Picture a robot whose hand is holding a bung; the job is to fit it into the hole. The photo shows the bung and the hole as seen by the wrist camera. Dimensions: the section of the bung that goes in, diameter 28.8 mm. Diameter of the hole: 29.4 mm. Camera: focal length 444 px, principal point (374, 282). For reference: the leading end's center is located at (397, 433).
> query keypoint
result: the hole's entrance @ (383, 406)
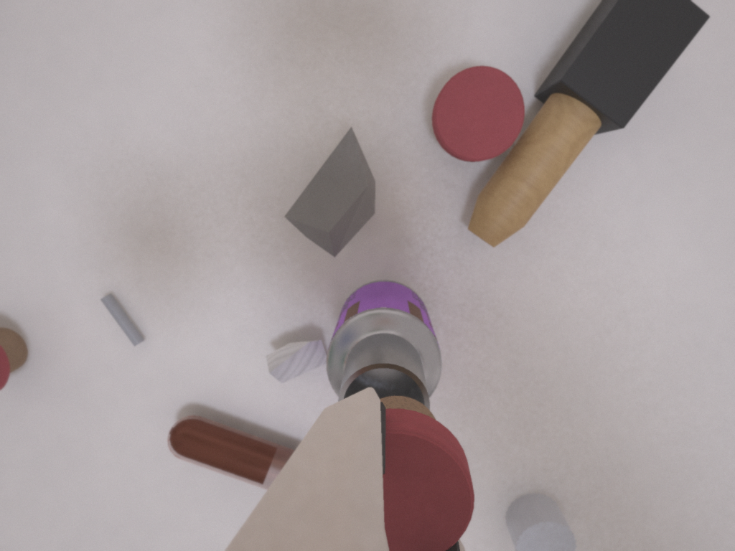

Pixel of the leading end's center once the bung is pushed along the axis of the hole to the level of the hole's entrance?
(396, 408)
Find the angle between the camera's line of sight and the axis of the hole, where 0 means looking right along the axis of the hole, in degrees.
28°
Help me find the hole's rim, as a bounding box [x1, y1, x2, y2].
[343, 368, 424, 442]
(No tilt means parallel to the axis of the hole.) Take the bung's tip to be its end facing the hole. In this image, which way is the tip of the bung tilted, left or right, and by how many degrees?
Right, 3 degrees
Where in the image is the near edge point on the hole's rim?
(382, 368)
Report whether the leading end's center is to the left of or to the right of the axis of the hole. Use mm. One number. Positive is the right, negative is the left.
5
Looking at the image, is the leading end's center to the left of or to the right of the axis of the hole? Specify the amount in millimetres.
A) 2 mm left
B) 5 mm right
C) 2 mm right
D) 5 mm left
B
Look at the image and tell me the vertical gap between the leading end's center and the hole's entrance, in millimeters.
16 mm
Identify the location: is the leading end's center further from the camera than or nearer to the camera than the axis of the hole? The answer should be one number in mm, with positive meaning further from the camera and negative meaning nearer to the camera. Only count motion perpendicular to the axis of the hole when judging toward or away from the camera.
1
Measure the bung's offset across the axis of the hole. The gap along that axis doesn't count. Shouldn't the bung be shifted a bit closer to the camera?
Yes
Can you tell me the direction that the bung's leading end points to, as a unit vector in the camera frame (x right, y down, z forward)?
[0.07, -0.21, 0.97]
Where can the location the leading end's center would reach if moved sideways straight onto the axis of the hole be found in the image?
(383, 430)
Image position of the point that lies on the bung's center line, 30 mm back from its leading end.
(395, 496)
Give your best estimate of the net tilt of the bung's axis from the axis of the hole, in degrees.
3°
